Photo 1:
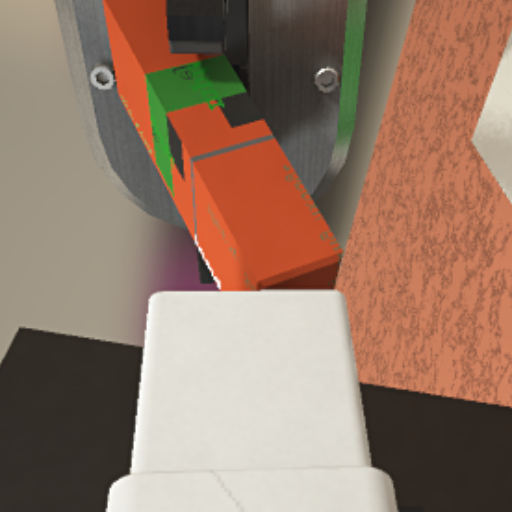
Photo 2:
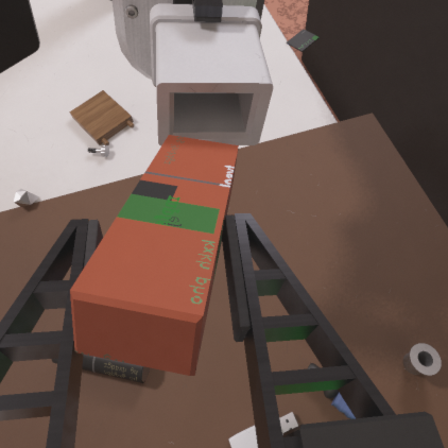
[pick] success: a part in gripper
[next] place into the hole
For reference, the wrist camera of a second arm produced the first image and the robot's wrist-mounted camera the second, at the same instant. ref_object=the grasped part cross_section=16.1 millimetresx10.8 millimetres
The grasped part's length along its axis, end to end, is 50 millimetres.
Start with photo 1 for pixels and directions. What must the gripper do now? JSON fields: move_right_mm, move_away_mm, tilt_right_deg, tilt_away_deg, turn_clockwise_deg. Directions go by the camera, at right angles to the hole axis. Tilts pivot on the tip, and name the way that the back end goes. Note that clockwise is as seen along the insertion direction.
{"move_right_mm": -6.0, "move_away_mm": 2.5, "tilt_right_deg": 23, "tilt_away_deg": 18, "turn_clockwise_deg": -1}

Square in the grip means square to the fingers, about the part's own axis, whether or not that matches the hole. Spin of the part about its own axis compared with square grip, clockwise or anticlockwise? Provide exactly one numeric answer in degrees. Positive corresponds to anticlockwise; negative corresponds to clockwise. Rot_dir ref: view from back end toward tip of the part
-4
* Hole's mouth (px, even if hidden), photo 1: (250, 375)
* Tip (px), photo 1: (297, 309)
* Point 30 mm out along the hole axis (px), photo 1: (246, 222)
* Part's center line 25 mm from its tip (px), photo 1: (215, 162)
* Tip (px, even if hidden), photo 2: (201, 160)
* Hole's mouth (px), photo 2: (212, 117)
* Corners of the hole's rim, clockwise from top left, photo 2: (174, 96), (254, 96), (246, 135), (173, 136)
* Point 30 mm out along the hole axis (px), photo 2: (227, 228)
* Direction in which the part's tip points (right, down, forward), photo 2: [0.14, -0.45, 0.88]
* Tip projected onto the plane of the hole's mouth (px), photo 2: (199, 134)
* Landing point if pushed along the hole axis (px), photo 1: (301, 358)
